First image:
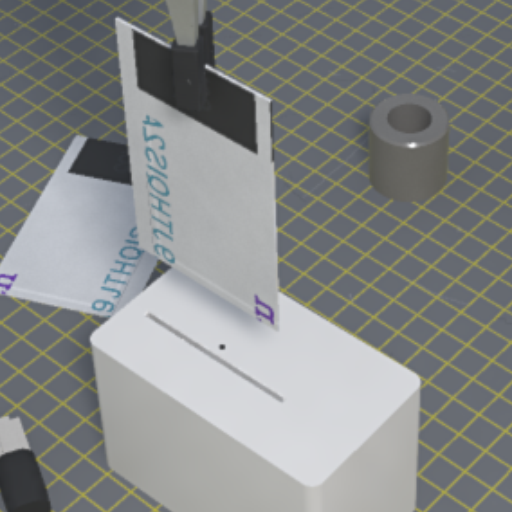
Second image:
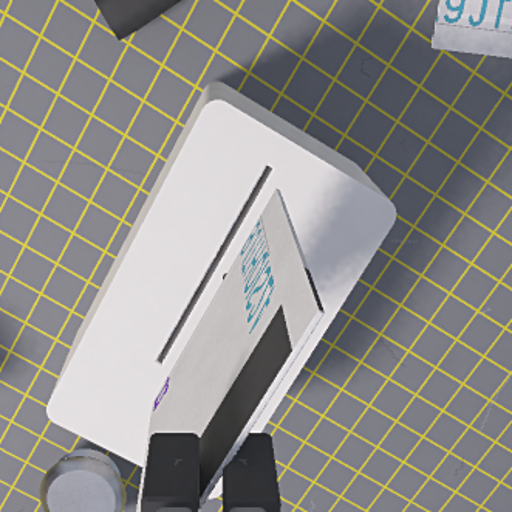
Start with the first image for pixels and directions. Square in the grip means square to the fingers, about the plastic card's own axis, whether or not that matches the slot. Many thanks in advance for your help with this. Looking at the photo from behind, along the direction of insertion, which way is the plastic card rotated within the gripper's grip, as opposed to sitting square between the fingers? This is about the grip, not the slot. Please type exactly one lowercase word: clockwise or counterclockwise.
clockwise
